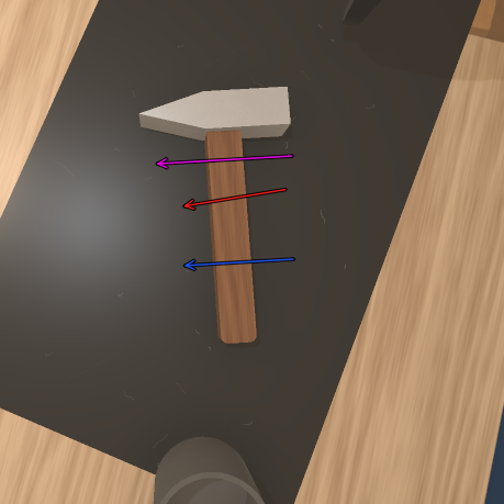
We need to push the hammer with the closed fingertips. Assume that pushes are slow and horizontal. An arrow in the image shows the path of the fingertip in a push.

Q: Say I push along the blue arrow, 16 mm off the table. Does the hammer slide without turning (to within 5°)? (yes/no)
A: no
